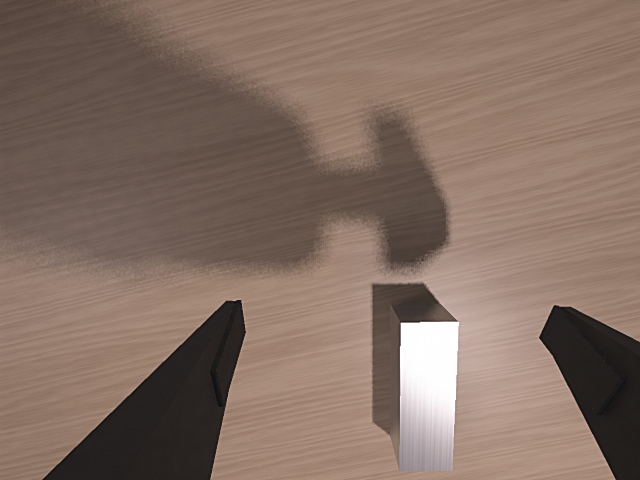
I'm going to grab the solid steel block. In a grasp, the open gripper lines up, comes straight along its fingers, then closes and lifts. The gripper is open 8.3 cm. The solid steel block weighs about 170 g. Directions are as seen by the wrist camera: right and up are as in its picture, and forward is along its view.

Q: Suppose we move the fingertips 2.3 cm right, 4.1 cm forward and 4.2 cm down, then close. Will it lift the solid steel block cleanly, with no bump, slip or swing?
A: Yes

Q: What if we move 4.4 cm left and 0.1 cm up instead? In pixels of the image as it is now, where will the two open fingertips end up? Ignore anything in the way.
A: (84, 313) and (384, 318)

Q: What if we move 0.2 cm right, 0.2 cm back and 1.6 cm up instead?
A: (251, 260) and (558, 265)
